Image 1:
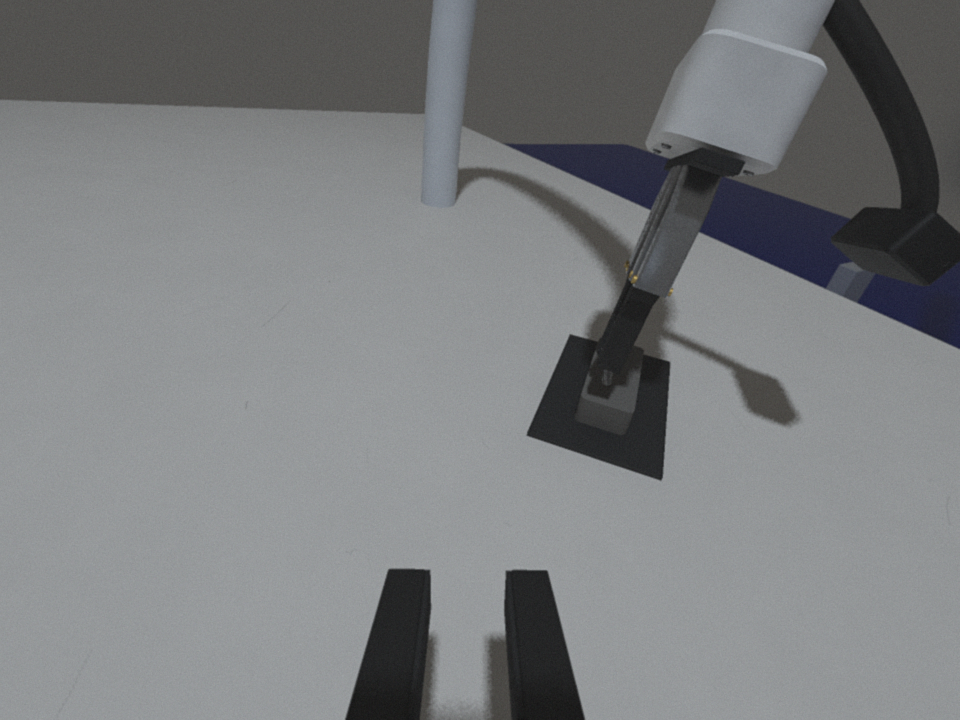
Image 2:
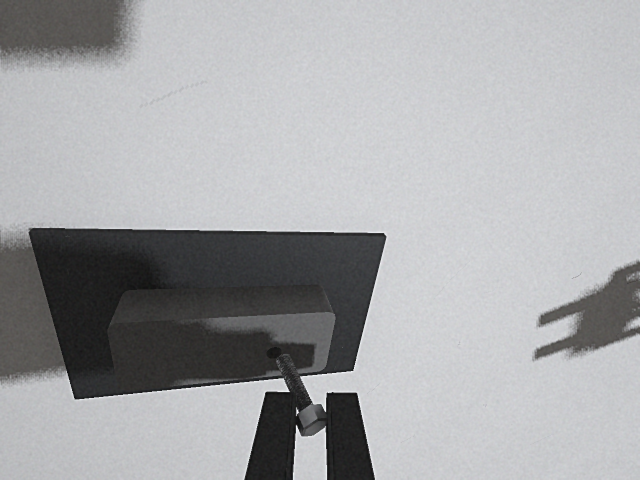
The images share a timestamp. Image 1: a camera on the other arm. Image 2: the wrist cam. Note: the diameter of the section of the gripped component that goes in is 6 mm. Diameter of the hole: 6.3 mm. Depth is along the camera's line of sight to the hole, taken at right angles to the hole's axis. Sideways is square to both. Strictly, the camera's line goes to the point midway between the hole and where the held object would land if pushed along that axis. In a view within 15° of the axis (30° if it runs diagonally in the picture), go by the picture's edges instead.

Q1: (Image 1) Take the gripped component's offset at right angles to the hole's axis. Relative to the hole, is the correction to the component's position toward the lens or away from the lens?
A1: Away from the lens

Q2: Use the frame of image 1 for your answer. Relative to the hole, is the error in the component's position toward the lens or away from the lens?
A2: Toward the lens

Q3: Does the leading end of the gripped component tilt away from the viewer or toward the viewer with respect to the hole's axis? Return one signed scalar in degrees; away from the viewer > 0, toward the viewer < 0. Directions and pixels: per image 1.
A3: +14.8

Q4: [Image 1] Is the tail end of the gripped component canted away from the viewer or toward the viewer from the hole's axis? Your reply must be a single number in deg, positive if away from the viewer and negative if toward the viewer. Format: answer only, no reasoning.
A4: -14.8

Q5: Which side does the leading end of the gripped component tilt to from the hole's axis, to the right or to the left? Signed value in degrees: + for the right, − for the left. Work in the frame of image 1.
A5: +6.7

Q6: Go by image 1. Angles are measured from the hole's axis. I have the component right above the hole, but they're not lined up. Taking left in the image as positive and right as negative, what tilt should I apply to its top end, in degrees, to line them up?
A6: -6.7°
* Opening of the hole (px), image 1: (606, 383)
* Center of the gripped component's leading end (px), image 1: (606, 382)
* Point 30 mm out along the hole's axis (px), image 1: (619, 344)
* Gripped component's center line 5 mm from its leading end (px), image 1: (607, 377)
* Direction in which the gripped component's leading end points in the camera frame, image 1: [0.11, 0.69, 0.72]
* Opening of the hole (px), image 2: (274, 352)
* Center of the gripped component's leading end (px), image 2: (282, 358)
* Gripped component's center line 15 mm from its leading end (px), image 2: (297, 390)
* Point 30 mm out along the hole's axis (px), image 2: (285, 420)
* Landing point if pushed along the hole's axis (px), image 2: (281, 353)
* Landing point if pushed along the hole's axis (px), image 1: (605, 385)

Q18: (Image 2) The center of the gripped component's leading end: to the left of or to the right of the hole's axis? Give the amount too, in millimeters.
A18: 2.9 mm right

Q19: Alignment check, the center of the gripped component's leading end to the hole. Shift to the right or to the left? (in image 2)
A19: Left

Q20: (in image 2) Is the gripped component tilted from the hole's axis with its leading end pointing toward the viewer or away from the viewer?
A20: Toward

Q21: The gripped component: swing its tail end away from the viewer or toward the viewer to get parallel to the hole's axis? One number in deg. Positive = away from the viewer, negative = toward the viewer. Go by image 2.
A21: -10.2
